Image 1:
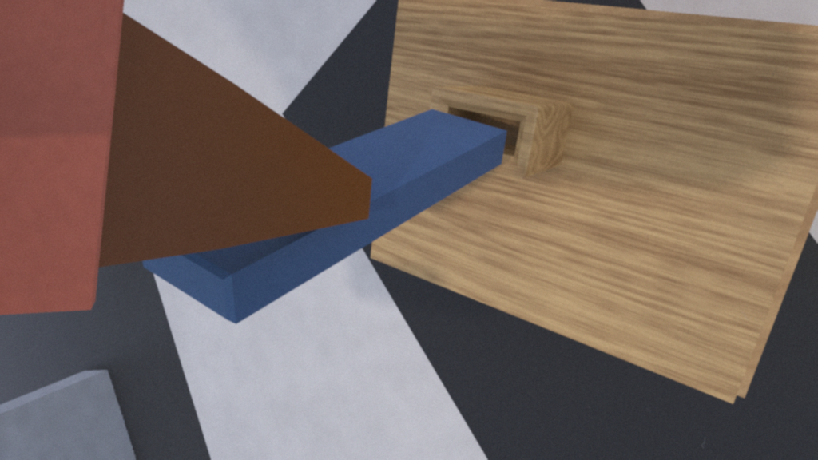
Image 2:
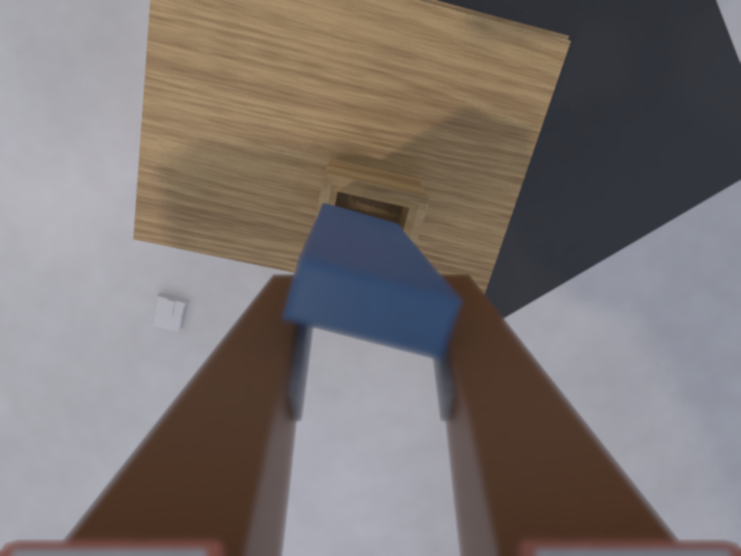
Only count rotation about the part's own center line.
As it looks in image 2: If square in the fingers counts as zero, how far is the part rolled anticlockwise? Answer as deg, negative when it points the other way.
-16
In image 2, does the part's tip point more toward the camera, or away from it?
Away
